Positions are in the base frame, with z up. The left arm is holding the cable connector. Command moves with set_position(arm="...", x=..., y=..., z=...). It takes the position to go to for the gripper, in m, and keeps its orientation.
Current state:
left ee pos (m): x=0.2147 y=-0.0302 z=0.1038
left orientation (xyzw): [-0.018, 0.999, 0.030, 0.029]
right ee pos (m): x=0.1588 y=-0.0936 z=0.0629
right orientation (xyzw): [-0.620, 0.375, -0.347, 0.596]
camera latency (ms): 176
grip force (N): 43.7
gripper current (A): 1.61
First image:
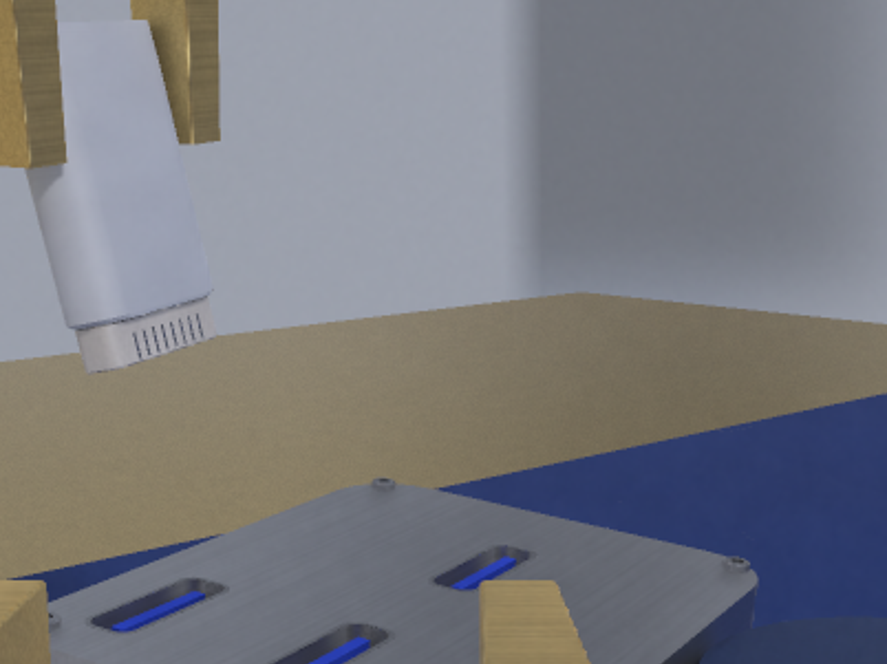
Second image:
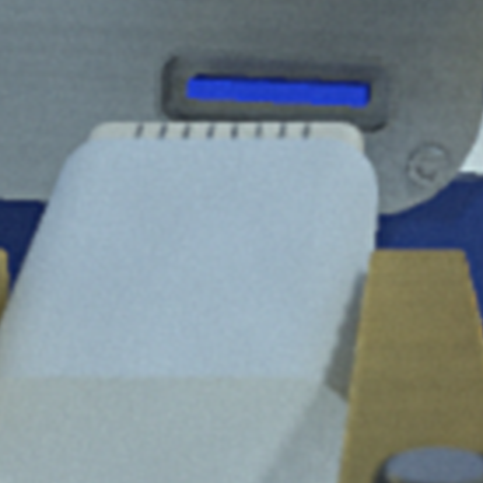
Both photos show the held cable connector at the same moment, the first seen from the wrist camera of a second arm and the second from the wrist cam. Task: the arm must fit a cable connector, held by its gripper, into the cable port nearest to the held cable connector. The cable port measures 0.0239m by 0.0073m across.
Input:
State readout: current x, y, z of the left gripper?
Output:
x=0.2147 y=-0.0302 z=0.1038
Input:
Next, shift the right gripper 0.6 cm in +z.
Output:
set_position(arm="right", x=0.1588, y=-0.0936, z=0.0689)
